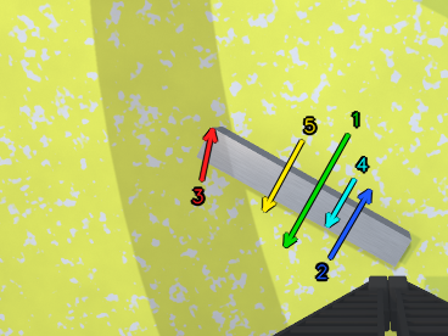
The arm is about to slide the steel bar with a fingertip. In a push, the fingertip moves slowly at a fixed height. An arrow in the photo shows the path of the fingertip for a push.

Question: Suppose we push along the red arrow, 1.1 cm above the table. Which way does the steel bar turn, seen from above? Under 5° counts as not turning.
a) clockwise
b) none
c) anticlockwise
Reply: a
